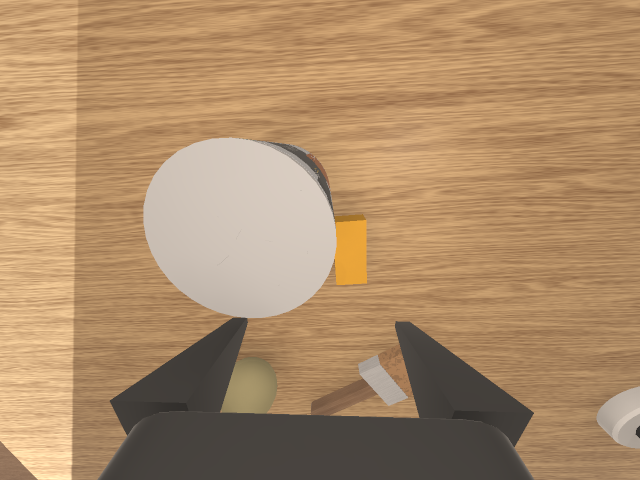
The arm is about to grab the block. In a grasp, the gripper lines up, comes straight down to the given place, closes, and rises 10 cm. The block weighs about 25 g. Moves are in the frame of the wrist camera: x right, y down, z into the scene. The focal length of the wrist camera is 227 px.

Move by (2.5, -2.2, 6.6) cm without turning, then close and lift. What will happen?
The fingers miss it, and close on air.
